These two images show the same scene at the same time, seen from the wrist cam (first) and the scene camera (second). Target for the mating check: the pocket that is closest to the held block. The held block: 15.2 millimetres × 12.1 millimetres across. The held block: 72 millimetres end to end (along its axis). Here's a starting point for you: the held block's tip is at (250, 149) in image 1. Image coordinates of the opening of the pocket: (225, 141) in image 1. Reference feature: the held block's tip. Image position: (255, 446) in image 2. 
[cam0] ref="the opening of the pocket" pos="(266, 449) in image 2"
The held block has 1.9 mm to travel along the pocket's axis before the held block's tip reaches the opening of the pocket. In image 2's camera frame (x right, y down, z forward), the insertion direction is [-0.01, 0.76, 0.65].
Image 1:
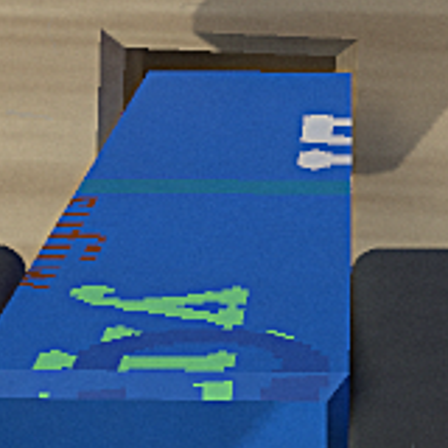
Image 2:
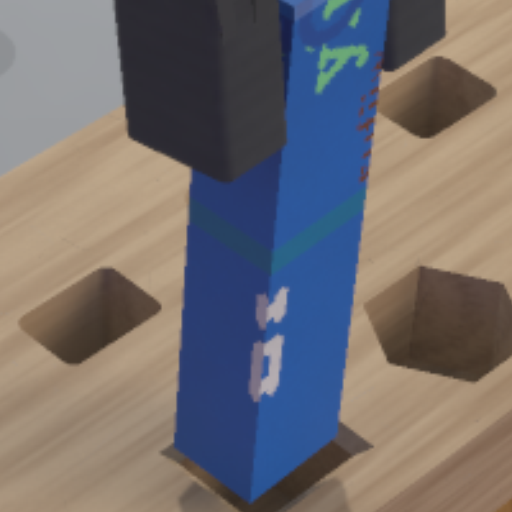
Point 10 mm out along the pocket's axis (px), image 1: (216, 171)
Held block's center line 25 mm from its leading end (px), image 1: (230, 231)
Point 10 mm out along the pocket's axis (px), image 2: (271, 390)
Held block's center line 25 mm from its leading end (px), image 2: (269, 294)
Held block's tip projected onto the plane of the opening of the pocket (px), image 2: (254, 457)
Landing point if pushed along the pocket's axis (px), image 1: (251, 144)
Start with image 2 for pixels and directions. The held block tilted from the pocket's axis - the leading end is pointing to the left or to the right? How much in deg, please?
Left, 1°
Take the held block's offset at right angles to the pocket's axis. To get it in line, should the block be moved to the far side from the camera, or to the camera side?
To the far side from the camera, 1.4 mm.
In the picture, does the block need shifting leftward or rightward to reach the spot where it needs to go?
It needs shifting rightward.
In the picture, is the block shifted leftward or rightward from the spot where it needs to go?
It's shifted leftward.
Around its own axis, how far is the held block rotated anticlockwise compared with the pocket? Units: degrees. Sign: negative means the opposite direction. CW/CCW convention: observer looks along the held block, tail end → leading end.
2
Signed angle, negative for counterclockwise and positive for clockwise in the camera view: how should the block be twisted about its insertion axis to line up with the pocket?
2°
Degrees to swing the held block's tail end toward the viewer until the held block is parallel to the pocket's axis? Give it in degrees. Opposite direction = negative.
-1
